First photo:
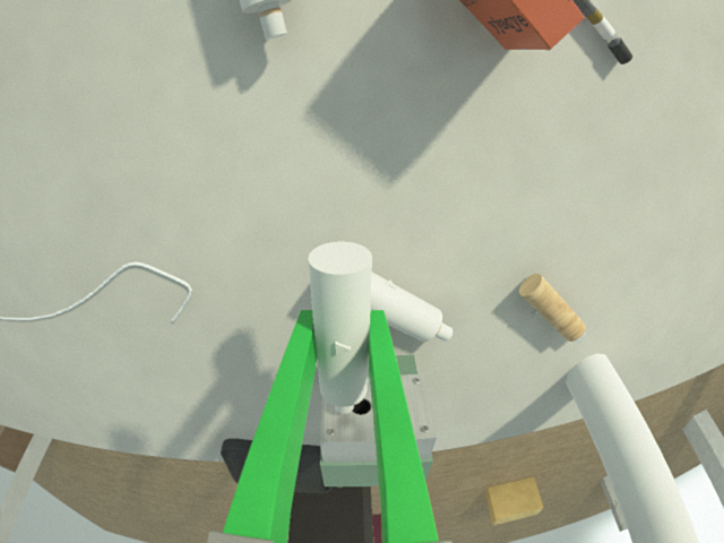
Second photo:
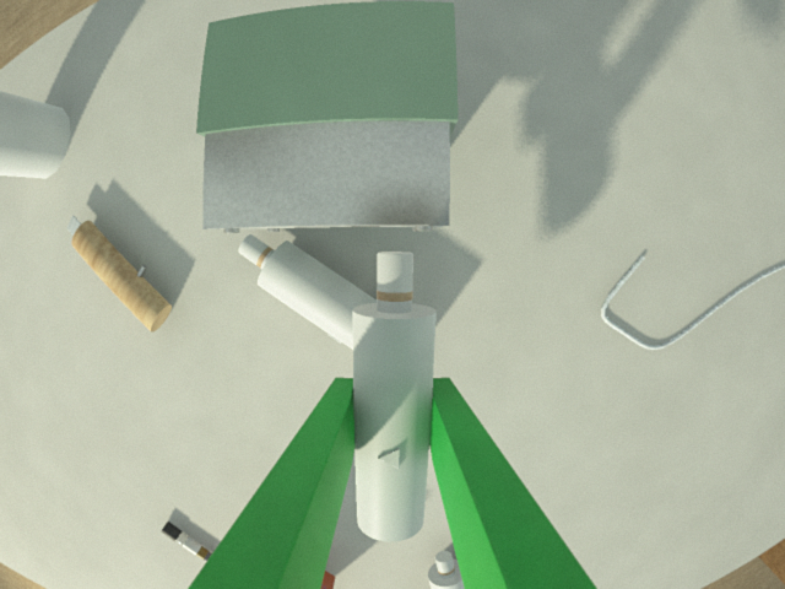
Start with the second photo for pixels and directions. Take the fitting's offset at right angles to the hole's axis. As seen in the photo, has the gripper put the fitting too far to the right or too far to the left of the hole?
It has put it too far to the right.
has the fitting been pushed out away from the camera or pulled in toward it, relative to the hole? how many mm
pulled in toward the camera, 5.6 mm
